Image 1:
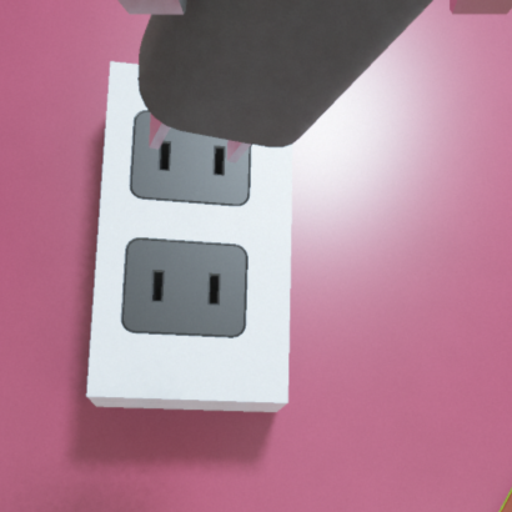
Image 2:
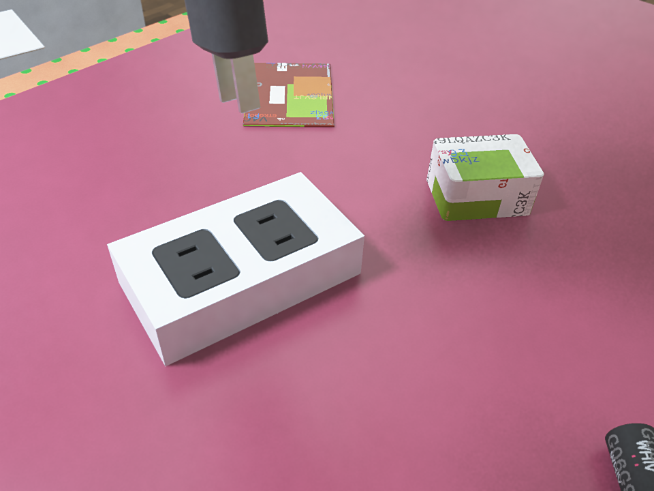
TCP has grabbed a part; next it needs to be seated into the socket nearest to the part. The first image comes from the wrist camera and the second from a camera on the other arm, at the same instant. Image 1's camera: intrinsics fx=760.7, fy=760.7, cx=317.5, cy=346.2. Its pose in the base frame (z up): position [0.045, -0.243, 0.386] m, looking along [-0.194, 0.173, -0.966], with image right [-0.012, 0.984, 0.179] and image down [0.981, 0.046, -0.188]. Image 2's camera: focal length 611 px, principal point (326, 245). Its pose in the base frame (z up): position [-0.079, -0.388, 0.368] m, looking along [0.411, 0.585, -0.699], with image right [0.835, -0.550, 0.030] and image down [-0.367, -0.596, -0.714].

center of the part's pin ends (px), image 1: (193, 137)
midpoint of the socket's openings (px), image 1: (185, 287)
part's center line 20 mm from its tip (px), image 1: (230, 80)
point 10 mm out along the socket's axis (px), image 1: (186, 275)
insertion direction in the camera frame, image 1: [-0.18, 0.19, 0.97]
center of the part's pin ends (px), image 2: (240, 105)
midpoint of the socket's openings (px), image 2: (275, 228)
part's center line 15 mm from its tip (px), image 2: (231, 54)
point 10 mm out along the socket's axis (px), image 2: (274, 208)
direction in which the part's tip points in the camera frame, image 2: [0.08, 0.84, 0.53]
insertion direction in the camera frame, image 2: [-0.03, 0.71, 0.70]
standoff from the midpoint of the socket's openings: 54.5 mm
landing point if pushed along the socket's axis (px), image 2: (250, 238)
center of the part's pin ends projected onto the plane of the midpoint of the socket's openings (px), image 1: (188, 245)
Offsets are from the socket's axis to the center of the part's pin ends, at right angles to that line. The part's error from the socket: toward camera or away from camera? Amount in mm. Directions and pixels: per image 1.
Away from camera, 10.1 mm.
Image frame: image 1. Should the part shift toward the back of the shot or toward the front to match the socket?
Toward the front
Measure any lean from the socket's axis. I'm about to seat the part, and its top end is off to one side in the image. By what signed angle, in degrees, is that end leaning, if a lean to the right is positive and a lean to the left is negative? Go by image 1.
13°
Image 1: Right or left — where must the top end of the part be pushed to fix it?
It must be pushed to the left.
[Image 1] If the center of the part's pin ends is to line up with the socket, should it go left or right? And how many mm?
0.2 mm left
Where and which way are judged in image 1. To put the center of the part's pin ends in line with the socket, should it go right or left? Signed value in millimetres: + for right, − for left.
-0.2
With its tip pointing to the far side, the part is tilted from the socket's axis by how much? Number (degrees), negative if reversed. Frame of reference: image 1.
2
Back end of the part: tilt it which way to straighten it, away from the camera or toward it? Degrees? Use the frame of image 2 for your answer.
Toward the camera, 13°
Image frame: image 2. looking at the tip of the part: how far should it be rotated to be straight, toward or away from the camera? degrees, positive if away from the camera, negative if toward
+13°
